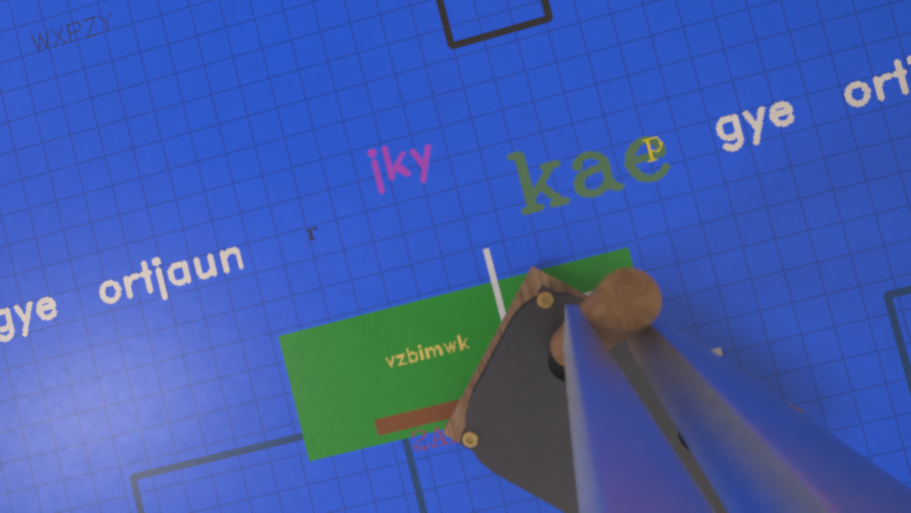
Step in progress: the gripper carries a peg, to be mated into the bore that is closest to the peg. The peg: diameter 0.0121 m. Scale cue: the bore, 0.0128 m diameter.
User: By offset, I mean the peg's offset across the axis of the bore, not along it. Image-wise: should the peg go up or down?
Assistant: Down
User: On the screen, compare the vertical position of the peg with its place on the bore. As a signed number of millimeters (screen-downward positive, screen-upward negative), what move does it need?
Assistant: +4.7 mm
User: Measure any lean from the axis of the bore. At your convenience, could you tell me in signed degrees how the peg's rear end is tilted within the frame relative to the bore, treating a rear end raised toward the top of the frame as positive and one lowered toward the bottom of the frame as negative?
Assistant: +17°
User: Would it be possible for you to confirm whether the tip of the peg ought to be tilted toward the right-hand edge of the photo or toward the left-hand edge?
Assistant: It ought to be tilted toward the right-hand edge.
